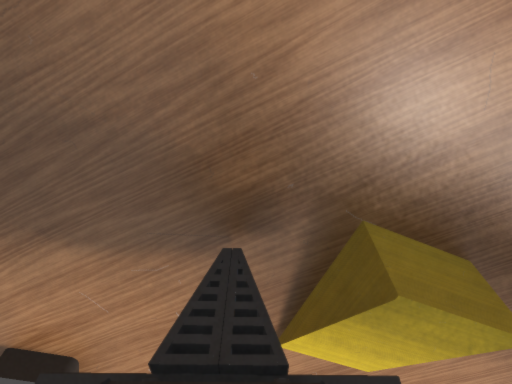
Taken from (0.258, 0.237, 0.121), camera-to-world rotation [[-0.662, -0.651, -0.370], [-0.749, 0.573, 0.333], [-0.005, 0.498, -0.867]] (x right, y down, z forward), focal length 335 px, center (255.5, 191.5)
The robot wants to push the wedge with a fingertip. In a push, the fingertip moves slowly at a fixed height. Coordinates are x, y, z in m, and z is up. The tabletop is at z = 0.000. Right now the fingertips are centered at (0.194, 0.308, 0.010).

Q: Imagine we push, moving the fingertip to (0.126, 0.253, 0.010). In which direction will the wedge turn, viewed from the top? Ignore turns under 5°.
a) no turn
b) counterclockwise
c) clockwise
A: c

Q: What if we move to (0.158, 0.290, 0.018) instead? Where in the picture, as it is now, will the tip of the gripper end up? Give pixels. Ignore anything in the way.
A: (318, 294)
